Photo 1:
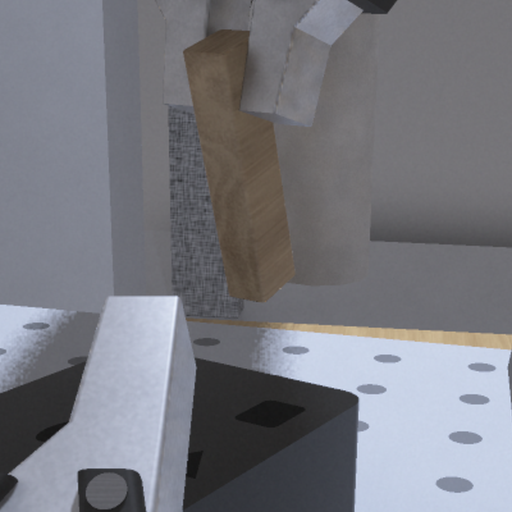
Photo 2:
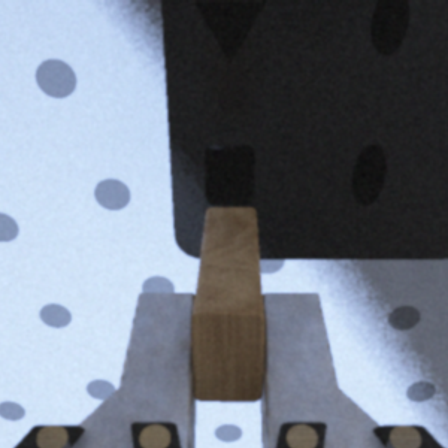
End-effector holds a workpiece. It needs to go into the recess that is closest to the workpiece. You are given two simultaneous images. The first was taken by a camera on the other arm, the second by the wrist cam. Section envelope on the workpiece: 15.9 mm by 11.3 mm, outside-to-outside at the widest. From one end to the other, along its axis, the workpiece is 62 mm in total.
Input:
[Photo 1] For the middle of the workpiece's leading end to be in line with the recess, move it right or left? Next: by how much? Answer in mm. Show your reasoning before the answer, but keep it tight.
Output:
Tip at [262, 285], recess at [270, 413]
Gap along the axis ≈ 36.0 mm
Pushed straight in, it lands at [261, 417]
Its miss has a component of 9.0 px left
Scale that way ≈ 3.78 px/mm
Offset = 9.0 / 3.78 = 2.4 mm
=> 2.4 mm right
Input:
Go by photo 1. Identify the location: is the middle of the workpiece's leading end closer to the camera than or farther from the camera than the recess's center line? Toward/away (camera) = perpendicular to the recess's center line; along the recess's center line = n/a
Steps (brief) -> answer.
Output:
Photo 1: tip at [262, 285], recess at [270, 413]
Photo 2: tip at [231, 241], recess at [230, 176]
Let g be the gap along the axis, d the offset away from photo 1's camera, and s the offset to the right in photo 1
s ≈ -2.4 mm
In photo 1 it looks 32.4 mm out along the axis: 0.93 g + 0.36 d = 32.4
In photo 2 it looks 0.2 mm across the axis (right is positive): 0.54 d - 0.84 s = 0.2
Solving: g = 36.1 mm, d = -3.4 mm
=> Closer
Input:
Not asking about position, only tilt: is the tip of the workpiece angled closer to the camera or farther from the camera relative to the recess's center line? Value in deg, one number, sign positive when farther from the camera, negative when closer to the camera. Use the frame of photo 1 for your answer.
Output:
15
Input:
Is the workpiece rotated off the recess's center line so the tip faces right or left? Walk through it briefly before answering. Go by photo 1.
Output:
Tip at [262, 285]
50 mm back along its center line: [230, 92]
If it were straight, that would be at [264, 79]
The difference has a component of 33.0 px left
At about 4.34 px/mm, that's 33.0 / 4.34 = 7.6 mm
Its rear end leans asin(7.6 / 50) = 9° that way, so its tip points right
=> Right
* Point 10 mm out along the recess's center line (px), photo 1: [271, 378]
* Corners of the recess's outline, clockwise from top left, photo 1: [231, 418], [268, 399], [308, 408], [273, 428]
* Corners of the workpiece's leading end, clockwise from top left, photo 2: [205, 206], [256, 207], [255, 274], [206, 274]
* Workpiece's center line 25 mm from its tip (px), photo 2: [230, 279]
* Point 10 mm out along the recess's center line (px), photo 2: [230, 196]
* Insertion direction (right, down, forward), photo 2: [0.00, -0.68, 0.73]
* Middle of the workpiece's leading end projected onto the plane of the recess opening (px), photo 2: [230, 162]
